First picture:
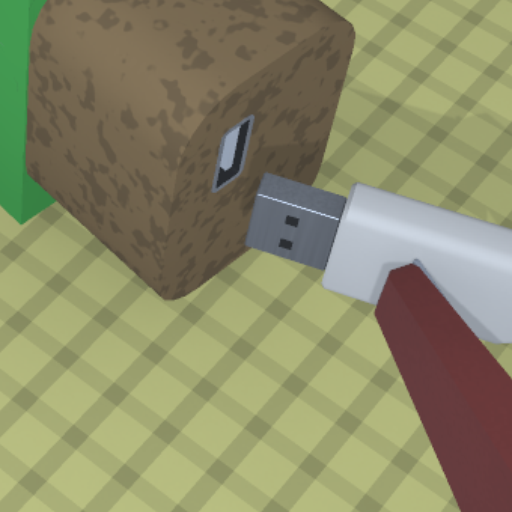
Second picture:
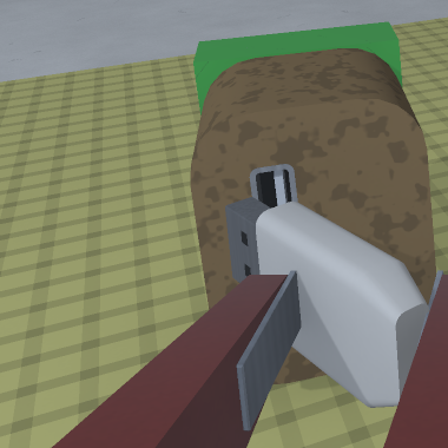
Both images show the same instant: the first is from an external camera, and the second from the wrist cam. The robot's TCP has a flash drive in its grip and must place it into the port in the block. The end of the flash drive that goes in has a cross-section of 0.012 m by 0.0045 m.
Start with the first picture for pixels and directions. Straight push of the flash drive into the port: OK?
Not yet. Swing the flash drive's tail end 23° down in the image and 17° towards the camera, pivoting on its tip. Move the flash drive 4.0 mm up in the image and 2.9 mm away from the camera. Then push it straight in.
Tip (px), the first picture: (254, 209)
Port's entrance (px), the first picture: (232, 154)
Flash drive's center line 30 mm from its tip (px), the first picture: (463, 275)
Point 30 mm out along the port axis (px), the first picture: (389, 284)
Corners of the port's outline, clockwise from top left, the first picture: (225, 135), (250, 118), (238, 172), (215, 189)
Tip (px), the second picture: (242, 237)
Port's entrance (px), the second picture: (276, 206)
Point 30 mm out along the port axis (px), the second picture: (278, 304)
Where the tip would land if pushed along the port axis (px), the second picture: (243, 211)
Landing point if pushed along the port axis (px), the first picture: (208, 170)
